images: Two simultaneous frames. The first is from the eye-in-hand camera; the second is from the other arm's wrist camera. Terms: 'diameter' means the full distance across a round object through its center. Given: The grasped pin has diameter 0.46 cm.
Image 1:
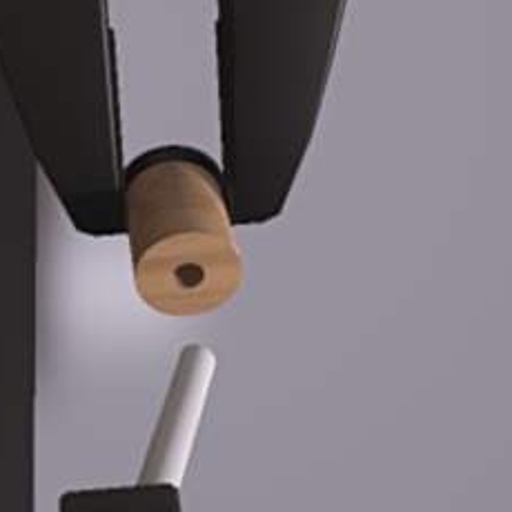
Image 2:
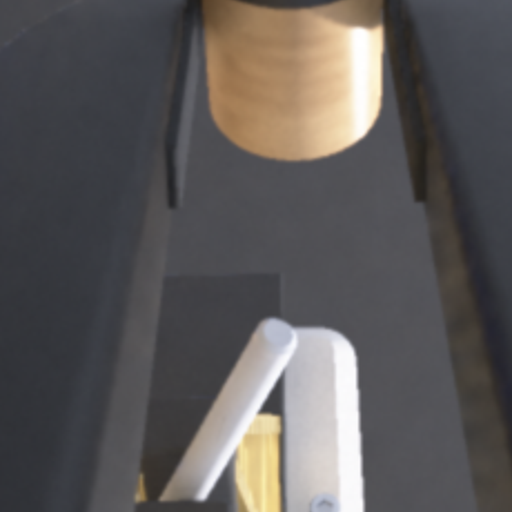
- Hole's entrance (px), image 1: (188,276)
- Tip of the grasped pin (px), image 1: (198,354)
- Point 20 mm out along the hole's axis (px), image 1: (208,371)
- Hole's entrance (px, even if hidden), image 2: (294,96)
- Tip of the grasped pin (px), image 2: (278,333)
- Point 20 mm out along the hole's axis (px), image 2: (298,224)
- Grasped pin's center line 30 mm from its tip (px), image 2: (191,483)
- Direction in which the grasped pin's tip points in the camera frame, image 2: [0.36, -0.76, -0.54]
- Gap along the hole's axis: 26 mm
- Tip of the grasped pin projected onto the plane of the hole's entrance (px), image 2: (272,169)
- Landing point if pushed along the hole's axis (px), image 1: (172,228)

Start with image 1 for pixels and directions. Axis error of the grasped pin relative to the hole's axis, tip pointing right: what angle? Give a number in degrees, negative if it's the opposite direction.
21

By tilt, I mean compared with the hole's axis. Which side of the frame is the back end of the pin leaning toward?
Left

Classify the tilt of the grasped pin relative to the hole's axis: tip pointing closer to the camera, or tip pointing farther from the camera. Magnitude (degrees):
Farther, 5 degrees

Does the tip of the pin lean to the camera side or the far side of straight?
It leans to the far side, by 5°.

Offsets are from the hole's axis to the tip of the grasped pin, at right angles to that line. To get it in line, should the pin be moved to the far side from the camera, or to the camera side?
To the far side from the camera, 10 mm.

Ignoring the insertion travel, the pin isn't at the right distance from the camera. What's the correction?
Move it farther from the camera.

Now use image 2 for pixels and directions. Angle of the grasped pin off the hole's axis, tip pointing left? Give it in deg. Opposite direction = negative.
-22

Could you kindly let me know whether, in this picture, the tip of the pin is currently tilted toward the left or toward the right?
The tip is tilted toward the right.
